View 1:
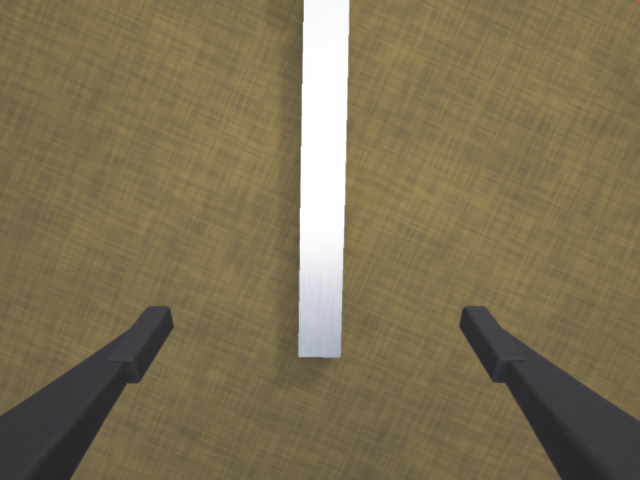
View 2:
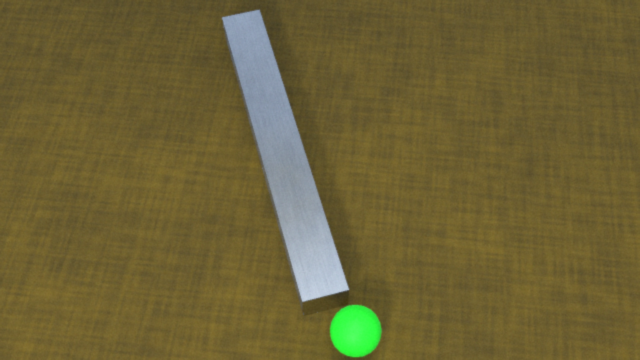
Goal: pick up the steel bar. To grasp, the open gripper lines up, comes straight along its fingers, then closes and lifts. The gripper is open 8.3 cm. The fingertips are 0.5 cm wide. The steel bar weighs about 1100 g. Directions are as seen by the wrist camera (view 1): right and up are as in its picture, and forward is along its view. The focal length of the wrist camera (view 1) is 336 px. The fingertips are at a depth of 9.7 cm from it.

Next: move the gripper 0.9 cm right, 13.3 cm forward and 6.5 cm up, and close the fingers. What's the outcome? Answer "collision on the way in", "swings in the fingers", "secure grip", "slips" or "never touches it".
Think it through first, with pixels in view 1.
Open fingertips: [271, 176] and [392, 177]
Their height above the table: 1.2 cm
Way in: clear.
The fingers overlap it by 1.1 cm from their tips.
Width at the pads: 2.8 cm
Once gripped, the pads press on it head-on.
Weight: about 1100 g
Center of mass: [322, 181]
The pads can hold that.
Answer: secure grip
